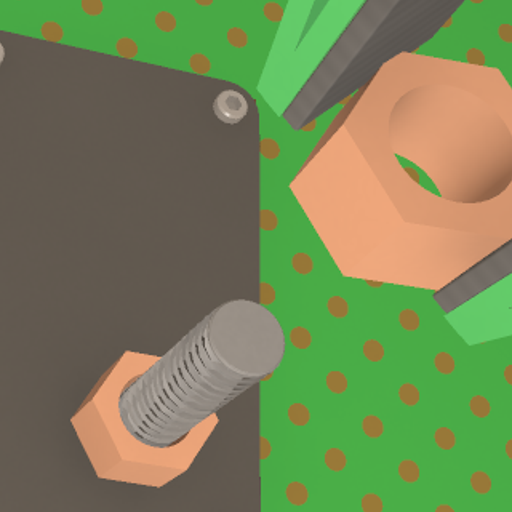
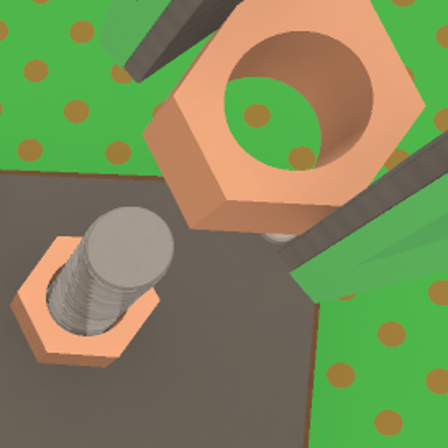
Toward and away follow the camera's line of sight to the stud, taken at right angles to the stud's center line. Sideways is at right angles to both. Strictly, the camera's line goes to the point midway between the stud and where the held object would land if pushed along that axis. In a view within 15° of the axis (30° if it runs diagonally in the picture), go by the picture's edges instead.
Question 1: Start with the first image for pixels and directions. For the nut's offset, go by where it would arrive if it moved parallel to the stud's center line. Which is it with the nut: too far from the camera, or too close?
Too close to the camera, 3.4 mm.
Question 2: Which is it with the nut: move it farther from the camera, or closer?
Move it farther from the camera, 3.4 mm.
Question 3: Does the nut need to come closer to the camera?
No.
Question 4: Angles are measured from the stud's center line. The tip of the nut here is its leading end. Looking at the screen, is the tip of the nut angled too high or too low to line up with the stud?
Too low
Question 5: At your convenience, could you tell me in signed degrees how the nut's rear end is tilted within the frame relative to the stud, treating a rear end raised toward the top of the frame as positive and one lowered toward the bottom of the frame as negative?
+2.8°
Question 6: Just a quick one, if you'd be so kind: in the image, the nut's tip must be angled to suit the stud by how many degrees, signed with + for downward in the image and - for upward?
-2.8°
